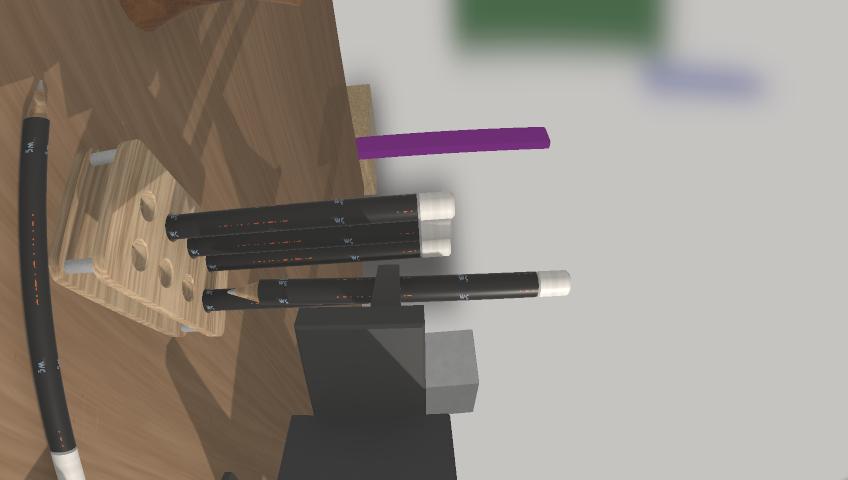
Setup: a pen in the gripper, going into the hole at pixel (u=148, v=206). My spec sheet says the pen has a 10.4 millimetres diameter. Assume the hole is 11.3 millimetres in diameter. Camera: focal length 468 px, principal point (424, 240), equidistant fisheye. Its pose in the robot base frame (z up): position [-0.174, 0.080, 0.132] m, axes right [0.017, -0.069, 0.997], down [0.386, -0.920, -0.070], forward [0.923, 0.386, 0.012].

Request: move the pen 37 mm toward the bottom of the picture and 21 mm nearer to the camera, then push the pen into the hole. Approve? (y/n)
No. That move goes the wrong way. Swing the pen's tail end 2° toward the top of the picture, pivoting on its leading end. Move the pen 37 mm toward the top of the picture and 21 mm nearer to the camera. Then push it straight in.
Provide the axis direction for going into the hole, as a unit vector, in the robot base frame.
[0.00, 0.00, -1.00]
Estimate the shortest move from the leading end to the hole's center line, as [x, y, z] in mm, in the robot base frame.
[-34.1, 25.0, 0.0]
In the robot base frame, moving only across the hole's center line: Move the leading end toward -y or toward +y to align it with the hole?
+y
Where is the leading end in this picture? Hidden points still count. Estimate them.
(228, 292)
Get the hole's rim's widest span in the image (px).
29
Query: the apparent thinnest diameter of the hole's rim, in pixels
15
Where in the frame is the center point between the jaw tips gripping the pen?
(390, 284)
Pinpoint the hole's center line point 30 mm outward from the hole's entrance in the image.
(215, 198)
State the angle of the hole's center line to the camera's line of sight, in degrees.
57
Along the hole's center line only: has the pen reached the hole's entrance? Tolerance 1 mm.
no
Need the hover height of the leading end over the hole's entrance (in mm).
23
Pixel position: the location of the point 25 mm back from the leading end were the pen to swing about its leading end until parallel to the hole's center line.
(284, 289)
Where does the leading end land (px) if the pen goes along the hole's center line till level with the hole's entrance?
(180, 294)
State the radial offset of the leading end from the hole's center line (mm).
42
